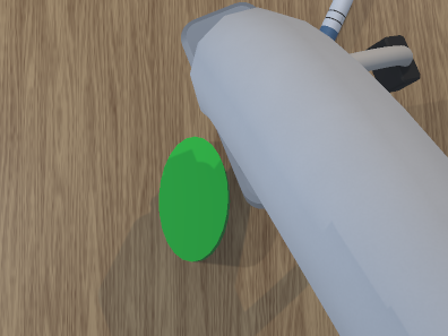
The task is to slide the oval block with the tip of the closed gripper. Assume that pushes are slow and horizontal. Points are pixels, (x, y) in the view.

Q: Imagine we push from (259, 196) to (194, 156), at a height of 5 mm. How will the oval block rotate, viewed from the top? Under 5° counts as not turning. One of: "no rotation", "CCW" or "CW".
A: CCW
